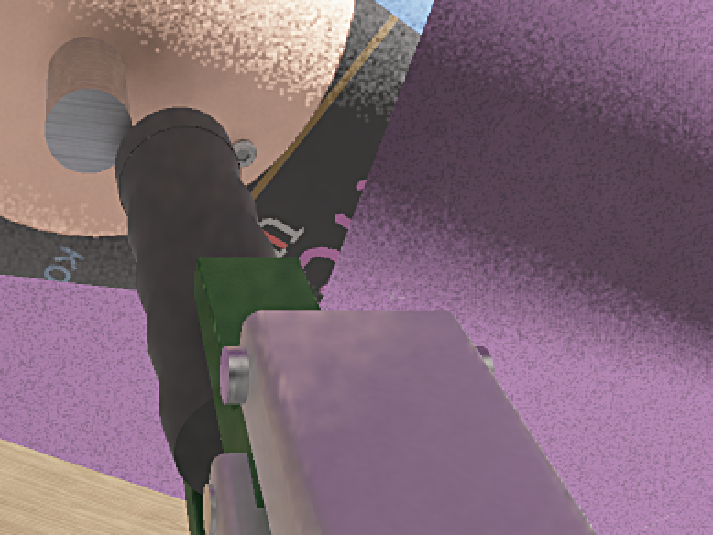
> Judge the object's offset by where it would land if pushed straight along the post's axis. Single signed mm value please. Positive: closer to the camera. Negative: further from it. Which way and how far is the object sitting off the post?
-8.3

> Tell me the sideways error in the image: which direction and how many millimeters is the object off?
Right, 14.7 mm

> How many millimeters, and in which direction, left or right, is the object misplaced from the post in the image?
14.7 mm, right

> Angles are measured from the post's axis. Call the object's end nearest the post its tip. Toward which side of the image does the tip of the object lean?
Left

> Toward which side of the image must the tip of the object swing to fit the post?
Right
